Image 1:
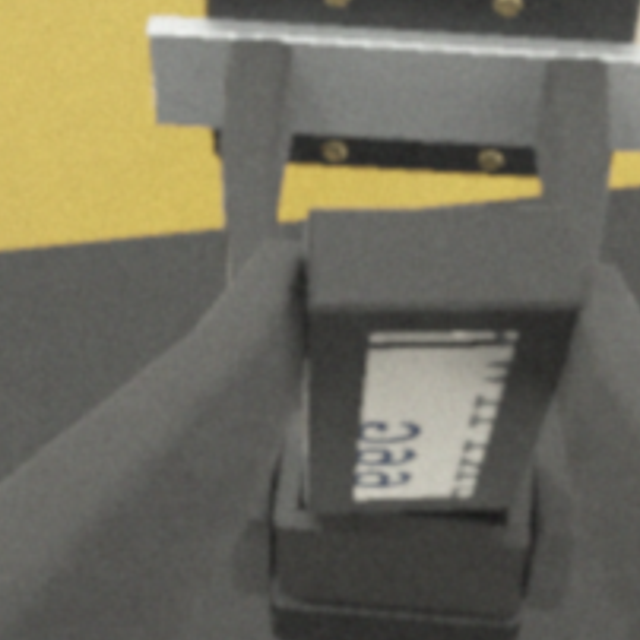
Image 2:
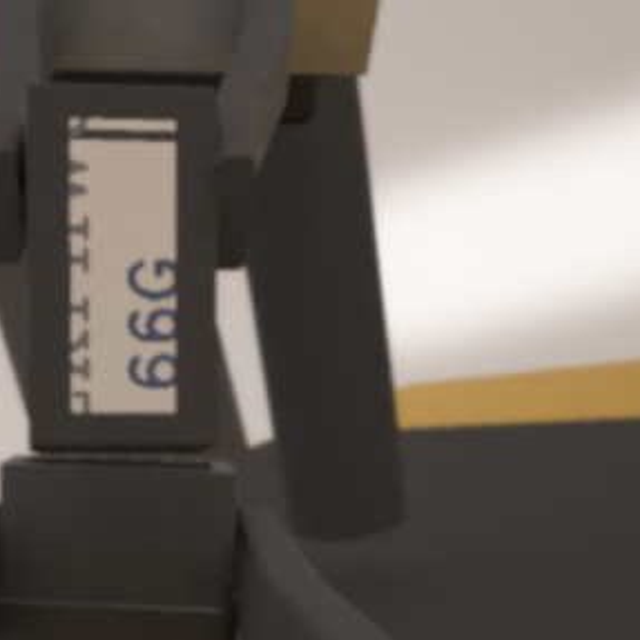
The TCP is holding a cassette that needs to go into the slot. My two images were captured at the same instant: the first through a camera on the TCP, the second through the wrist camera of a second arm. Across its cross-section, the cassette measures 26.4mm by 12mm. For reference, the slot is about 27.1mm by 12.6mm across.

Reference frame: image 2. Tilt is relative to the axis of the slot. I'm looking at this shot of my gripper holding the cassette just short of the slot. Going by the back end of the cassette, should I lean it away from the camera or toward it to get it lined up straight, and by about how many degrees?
Toward the camera, 8°
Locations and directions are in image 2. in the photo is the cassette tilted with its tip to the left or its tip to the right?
right
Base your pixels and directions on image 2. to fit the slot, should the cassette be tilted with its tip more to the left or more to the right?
left
